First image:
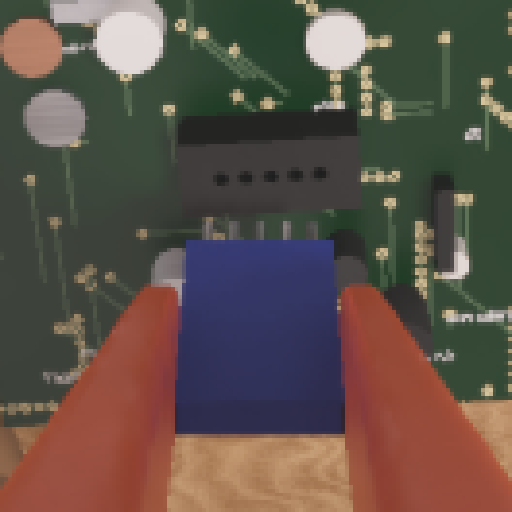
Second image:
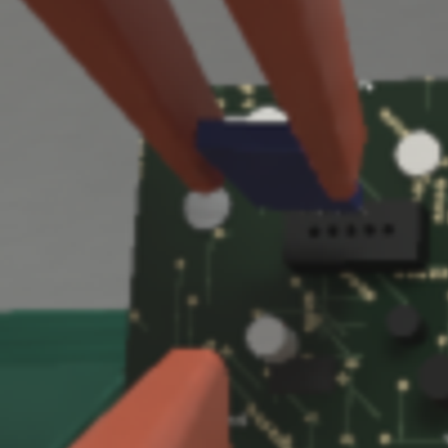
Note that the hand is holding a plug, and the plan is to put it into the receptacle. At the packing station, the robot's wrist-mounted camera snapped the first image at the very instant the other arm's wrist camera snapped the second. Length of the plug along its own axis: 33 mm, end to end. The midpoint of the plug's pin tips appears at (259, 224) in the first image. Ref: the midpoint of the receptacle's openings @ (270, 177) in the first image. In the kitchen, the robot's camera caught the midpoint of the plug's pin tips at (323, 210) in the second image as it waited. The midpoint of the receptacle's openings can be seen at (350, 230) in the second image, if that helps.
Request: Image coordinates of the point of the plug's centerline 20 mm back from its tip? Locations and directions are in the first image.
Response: (259, 333)
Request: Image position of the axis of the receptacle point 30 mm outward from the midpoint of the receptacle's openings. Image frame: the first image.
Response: (272, 331)
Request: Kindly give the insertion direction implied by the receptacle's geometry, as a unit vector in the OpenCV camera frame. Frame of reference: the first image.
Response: [0.00, -0.45, 0.90]
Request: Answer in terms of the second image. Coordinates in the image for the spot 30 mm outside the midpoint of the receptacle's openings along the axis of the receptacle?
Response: (290, 166)
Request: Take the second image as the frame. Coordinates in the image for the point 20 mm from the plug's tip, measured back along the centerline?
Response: (281, 166)
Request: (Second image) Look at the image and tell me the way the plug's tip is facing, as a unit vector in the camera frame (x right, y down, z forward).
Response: [0.17, 0.28, 0.94]
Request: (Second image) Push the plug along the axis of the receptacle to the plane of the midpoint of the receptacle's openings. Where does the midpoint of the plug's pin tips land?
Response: (342, 231)
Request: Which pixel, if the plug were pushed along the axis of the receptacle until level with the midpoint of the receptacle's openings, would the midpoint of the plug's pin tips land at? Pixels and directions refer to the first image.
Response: (259, 178)
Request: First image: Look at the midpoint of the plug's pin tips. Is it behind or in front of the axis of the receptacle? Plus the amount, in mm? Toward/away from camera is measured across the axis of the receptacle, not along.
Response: 0 mm
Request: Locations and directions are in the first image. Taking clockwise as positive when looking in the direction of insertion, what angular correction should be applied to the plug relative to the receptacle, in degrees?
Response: -4°
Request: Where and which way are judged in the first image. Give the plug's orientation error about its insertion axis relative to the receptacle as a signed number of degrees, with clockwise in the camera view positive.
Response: 4°
